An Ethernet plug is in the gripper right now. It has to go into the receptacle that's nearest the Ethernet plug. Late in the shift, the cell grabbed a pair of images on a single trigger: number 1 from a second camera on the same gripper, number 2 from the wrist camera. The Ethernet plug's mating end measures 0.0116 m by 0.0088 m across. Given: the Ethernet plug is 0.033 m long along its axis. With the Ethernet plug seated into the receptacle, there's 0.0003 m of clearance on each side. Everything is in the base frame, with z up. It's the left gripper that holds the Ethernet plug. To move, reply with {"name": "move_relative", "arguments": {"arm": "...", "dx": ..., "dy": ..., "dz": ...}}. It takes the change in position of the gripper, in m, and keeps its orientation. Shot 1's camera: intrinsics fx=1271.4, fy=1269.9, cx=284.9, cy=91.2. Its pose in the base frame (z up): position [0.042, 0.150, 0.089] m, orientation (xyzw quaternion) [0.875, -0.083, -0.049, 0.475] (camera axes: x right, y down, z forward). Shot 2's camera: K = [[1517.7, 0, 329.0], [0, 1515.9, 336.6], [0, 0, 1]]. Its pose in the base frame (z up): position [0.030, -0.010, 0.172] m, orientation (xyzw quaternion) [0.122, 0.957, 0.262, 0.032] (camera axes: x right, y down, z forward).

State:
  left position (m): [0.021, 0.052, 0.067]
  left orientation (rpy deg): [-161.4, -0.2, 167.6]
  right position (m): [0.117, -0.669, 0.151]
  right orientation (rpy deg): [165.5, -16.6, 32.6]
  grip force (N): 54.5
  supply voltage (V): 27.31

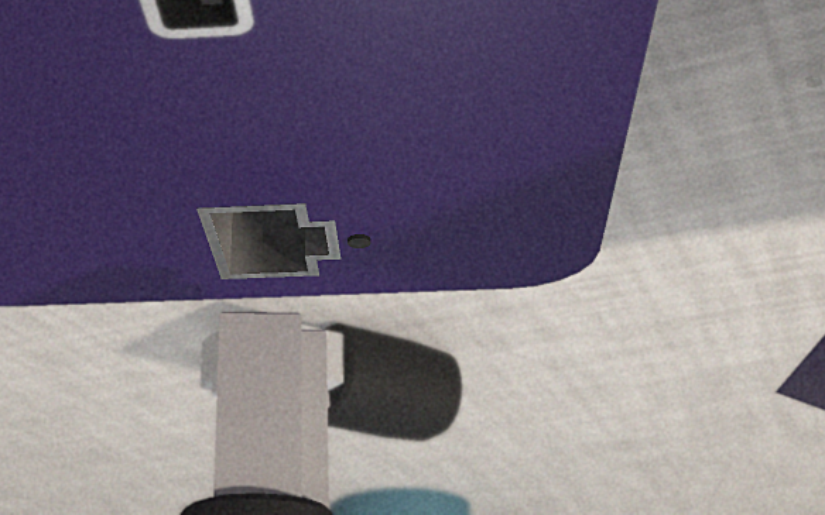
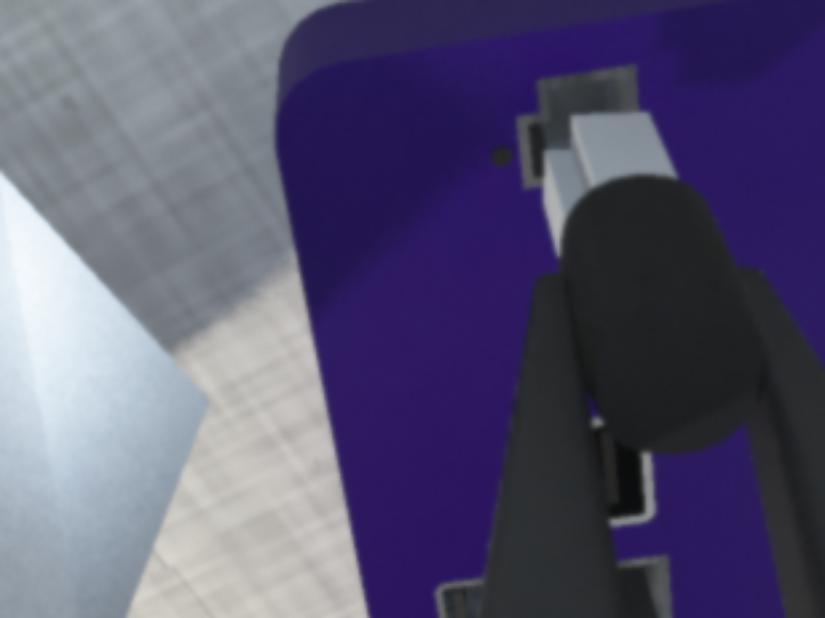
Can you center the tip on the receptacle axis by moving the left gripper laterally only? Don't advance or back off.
{"name": "move_relative", "arguments": {"arm": "left", "dx": 0.000, "dy": 0.001, "dz": 0.000}}
